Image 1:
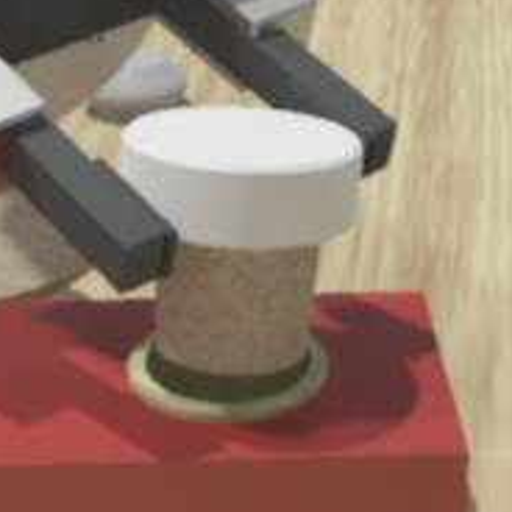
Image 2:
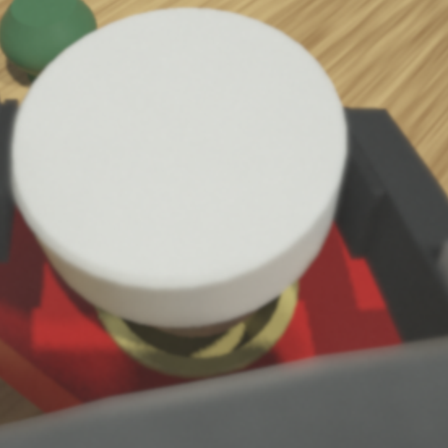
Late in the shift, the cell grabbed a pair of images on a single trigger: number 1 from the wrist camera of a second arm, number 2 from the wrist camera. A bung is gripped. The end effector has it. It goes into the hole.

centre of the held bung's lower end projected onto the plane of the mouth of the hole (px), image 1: (231, 361)
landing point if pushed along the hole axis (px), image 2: (195, 270)
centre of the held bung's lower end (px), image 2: (196, 261)

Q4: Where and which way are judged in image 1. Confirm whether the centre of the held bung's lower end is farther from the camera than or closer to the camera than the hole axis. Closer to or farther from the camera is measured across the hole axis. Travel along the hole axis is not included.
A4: closer

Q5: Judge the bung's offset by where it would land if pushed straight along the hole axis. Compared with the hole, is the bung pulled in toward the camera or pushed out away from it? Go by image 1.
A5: Pulled in
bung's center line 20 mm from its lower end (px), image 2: (188, 210)

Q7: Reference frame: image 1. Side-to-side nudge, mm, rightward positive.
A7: -1 mm

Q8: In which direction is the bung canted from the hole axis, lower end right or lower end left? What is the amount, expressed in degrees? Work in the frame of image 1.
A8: 5 degrees left

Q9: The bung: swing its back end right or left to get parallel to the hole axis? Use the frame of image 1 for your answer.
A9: left

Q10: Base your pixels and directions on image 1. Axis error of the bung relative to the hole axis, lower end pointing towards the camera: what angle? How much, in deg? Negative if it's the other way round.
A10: +7
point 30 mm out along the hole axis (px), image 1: (224, 228)
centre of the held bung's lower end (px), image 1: (230, 344)
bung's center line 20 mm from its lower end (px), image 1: (236, 252)
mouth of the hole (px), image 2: (196, 275)
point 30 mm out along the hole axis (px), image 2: (207, 190)
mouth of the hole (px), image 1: (227, 359)

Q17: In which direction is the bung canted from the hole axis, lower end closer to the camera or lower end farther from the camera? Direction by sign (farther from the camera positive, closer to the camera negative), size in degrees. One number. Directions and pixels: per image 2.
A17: +4

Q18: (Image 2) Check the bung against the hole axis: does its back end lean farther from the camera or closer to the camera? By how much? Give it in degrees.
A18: 4 degrees closer
